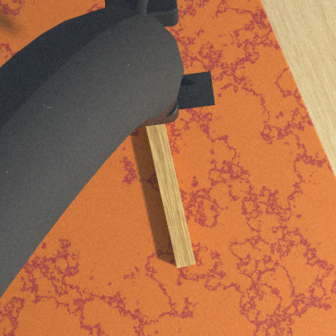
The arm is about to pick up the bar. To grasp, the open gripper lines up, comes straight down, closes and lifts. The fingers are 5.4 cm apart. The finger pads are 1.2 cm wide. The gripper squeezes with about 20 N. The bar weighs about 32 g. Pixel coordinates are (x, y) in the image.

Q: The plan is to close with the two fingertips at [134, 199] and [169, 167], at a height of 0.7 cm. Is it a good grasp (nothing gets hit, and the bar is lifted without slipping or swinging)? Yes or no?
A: No
